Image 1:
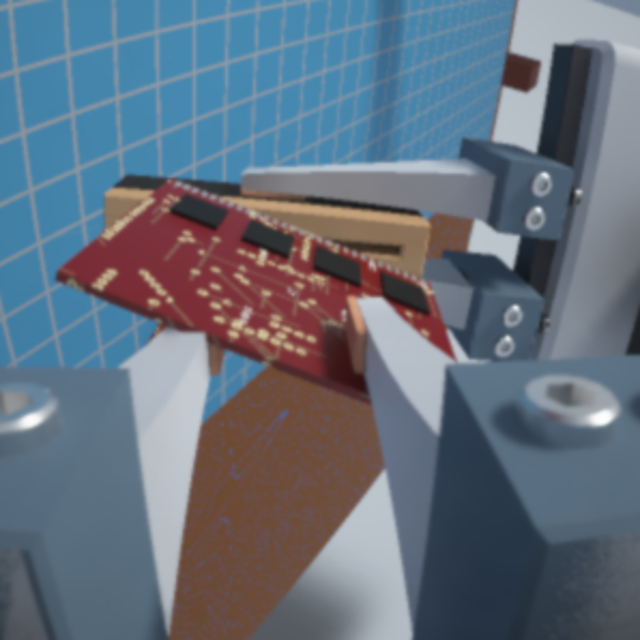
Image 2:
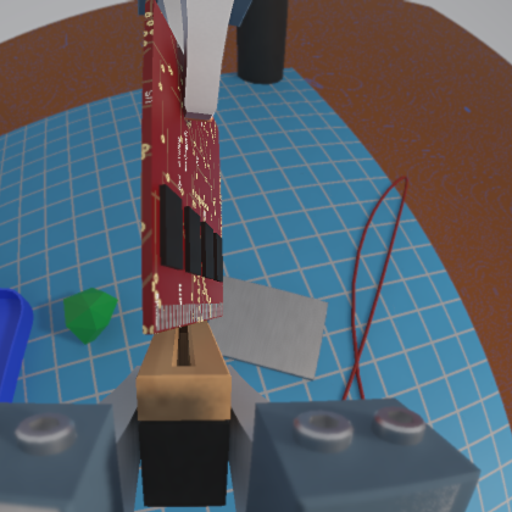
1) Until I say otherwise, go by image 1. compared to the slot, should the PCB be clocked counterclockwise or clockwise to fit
counterclockwise
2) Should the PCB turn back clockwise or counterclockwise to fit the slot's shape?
counterclockwise
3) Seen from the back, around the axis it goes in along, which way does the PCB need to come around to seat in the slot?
Counterclockwise
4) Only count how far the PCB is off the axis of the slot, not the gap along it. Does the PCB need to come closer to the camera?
No.
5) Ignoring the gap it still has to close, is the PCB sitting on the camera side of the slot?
Yes
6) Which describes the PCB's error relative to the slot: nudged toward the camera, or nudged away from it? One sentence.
It's nudged toward the camera.
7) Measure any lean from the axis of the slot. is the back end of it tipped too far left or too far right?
left
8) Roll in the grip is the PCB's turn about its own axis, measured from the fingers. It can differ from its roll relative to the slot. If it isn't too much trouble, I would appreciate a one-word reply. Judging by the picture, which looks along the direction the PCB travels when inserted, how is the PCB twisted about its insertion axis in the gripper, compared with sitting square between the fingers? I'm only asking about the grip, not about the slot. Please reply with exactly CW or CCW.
CW
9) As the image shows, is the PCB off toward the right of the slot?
Yes
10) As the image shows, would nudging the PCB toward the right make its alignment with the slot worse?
Yes
